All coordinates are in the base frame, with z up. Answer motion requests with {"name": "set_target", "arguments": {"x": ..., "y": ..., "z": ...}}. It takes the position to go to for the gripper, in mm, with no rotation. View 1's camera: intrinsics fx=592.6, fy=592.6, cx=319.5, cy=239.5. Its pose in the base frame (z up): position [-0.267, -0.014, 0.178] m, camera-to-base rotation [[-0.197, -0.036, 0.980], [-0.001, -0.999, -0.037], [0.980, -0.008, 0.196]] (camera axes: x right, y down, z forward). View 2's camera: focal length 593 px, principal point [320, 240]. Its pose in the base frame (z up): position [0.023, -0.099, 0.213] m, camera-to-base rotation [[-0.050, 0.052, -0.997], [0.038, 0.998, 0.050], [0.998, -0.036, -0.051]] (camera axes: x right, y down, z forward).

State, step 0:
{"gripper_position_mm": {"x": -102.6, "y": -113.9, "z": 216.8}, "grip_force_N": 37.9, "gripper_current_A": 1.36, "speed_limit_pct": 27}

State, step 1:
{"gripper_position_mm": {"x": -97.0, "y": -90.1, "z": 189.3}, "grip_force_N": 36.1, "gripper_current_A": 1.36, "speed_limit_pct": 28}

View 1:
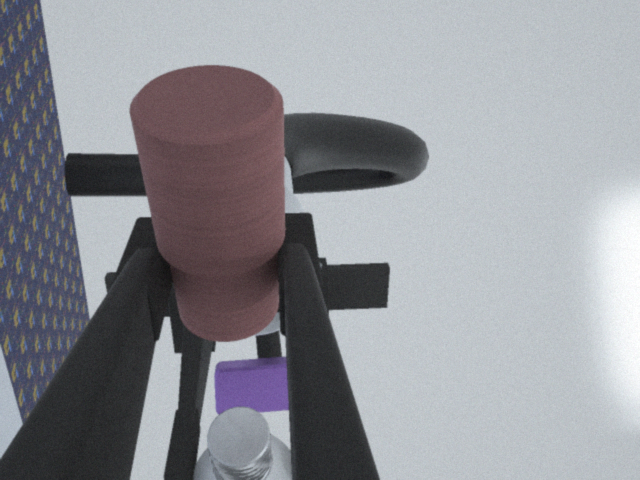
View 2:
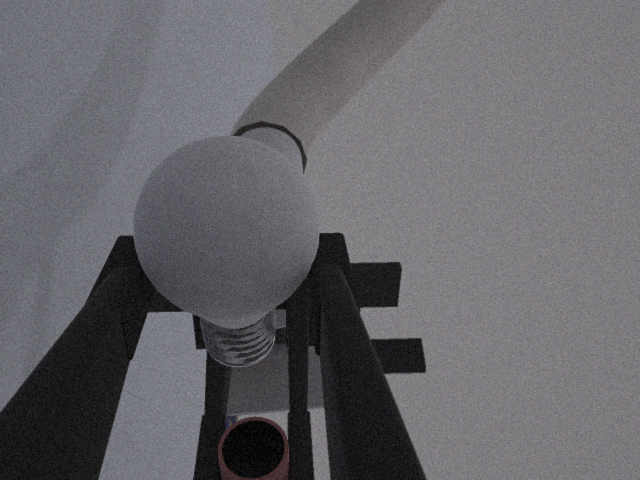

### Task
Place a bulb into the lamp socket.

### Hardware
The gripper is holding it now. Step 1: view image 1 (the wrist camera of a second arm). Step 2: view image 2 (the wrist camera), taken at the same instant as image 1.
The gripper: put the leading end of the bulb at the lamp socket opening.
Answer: {"name": "set_target", "arguments": {"x": -127.4, "y": -51.2, "z": 185.7}}

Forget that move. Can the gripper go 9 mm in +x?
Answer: {"name": "set_target", "arguments": {"x": -88.0, "y": -90.1, "z": 189.3}}

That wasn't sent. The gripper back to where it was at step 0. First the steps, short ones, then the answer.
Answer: Now at {"x": -97.0, "y": -90.1, "z": 189.3}
Move by {"x": -5.6, "y": -23.8, "z": 27.5}
x: -97.0 - 5.6 = -102.6
y: -90.1 - 23.8 = -113.9
z: 189.3 + 27.5 = 216.8
So: {"name": "set_target", "arguments": {"x": -102.6, "y": -113.9, "z": 216.8}}
